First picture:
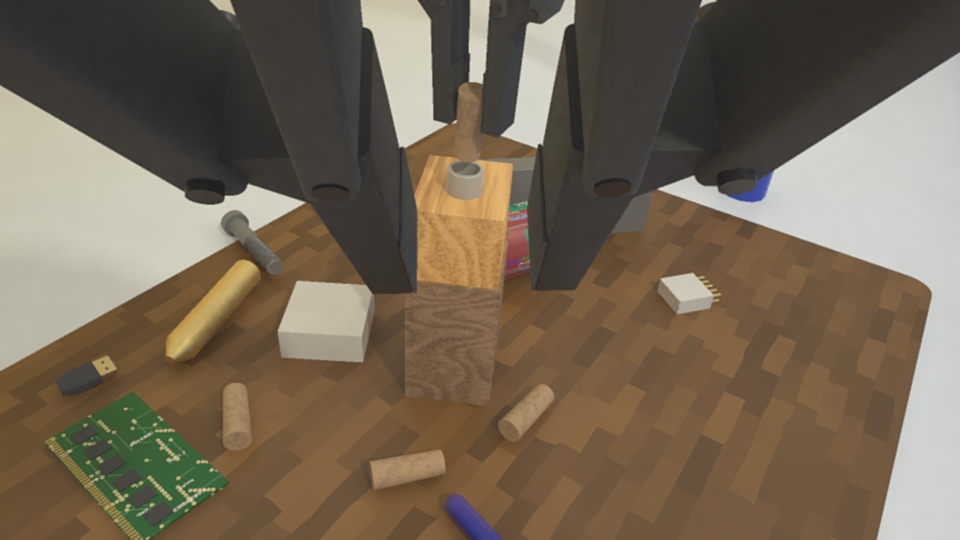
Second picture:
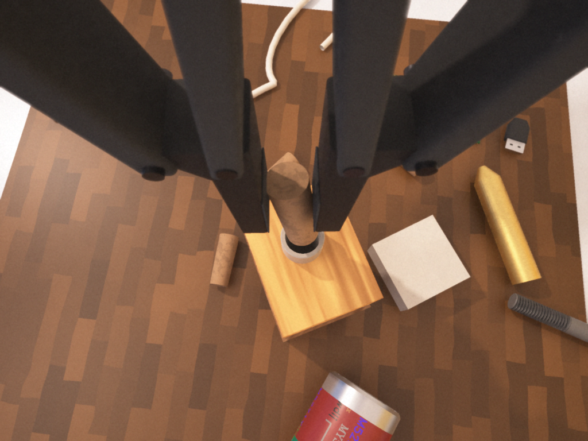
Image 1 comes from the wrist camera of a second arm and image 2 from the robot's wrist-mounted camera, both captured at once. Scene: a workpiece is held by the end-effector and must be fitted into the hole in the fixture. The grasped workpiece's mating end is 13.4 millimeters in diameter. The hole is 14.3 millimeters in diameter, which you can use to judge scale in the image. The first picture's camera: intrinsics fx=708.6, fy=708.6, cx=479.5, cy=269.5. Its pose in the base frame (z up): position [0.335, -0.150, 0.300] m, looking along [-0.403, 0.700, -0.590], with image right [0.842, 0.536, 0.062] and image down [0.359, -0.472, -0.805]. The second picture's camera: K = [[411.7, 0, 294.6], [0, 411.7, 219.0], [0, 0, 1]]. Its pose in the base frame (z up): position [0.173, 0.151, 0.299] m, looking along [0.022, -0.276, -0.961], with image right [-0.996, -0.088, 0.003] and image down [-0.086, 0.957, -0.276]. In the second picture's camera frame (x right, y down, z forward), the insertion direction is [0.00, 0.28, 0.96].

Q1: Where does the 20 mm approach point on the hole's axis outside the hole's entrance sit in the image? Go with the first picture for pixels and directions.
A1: (467, 130)
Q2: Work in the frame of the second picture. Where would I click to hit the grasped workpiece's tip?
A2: (302, 231)
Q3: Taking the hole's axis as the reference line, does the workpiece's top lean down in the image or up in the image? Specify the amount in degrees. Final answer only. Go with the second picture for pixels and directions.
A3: up, 12°
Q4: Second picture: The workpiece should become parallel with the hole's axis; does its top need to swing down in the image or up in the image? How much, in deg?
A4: down, 12°
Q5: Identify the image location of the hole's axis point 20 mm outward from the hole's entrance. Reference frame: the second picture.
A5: (303, 223)
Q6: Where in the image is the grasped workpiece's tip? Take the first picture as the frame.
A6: (467, 153)
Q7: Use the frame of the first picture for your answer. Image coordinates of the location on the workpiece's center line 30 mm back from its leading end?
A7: (473, 103)
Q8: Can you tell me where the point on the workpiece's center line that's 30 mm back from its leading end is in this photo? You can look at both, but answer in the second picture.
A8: (289, 190)
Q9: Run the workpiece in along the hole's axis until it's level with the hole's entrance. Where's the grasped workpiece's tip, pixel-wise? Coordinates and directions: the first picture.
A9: (466, 168)
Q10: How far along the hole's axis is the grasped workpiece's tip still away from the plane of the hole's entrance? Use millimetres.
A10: 8 mm
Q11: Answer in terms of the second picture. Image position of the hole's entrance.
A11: (302, 236)
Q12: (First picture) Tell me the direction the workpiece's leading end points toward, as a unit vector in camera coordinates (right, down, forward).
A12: [-0.11, 0.63, 0.77]
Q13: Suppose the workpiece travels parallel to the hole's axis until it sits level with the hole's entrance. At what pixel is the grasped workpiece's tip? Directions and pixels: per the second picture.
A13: (302, 236)
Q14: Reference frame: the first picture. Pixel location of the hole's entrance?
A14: (465, 168)
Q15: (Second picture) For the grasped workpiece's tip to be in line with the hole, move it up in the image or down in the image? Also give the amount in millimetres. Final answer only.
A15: 0 mm
